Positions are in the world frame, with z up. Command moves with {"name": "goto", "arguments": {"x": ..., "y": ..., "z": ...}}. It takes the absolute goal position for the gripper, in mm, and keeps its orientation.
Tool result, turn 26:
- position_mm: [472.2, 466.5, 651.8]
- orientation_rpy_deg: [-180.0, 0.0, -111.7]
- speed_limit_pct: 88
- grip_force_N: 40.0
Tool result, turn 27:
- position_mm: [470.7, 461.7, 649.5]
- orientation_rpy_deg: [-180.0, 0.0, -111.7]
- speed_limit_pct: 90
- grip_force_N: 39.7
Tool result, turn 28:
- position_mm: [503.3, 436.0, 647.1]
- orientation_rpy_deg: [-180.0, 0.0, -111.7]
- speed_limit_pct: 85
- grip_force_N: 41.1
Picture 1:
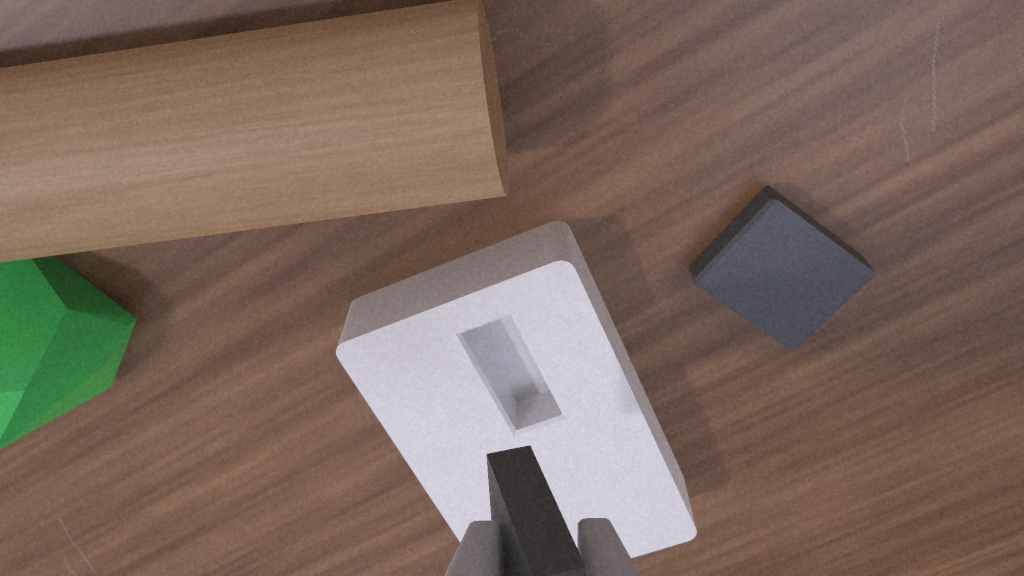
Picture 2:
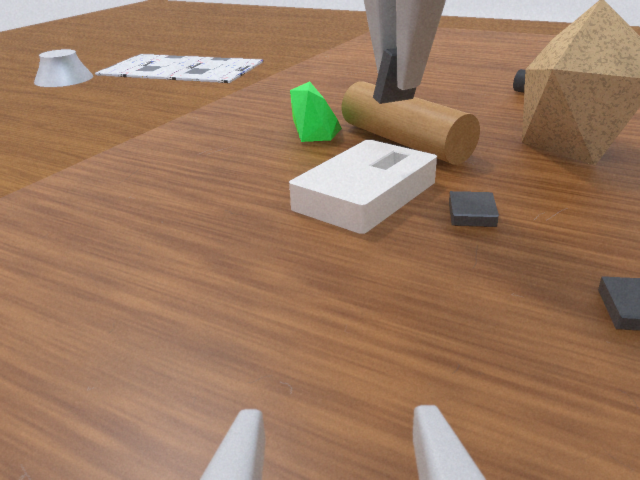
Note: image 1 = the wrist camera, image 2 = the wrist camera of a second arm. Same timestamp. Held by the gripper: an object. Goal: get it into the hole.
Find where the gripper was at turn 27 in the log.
[470.7, 461.7, 649.5]

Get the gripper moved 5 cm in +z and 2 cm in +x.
{"name": "goto", "arguments": {"x": 523.3, "y": 436.0, "z": 697.1}}
